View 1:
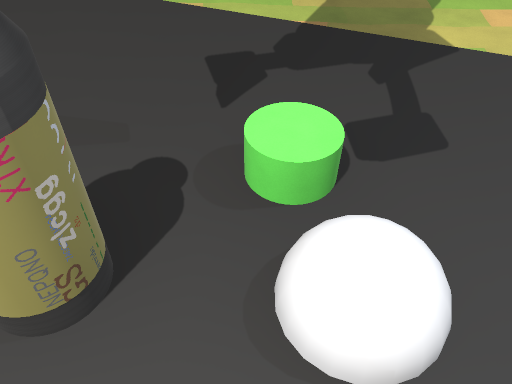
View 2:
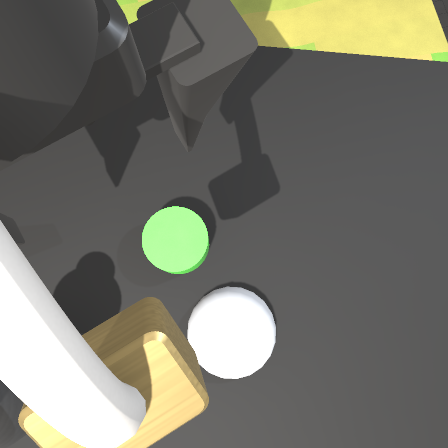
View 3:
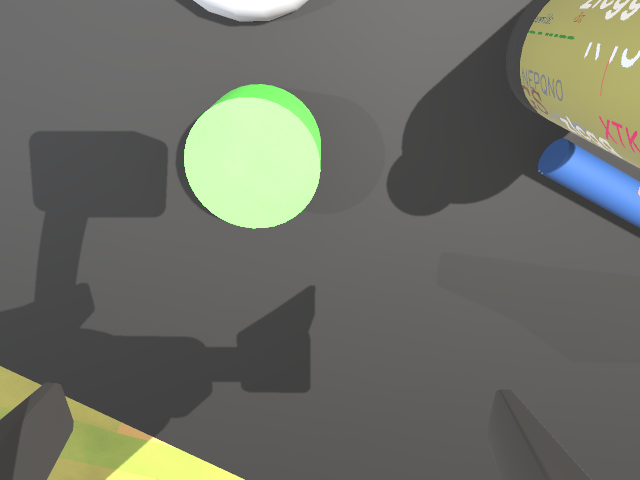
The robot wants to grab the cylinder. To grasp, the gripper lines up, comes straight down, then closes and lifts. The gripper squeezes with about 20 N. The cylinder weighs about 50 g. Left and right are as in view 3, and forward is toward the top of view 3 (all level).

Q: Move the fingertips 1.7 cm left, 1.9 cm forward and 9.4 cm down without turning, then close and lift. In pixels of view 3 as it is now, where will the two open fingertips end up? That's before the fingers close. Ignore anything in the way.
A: (130, 183) and (379, 185)

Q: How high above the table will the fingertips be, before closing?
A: 2.1 cm

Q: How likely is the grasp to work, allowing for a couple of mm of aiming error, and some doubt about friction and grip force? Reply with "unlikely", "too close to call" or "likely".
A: likely
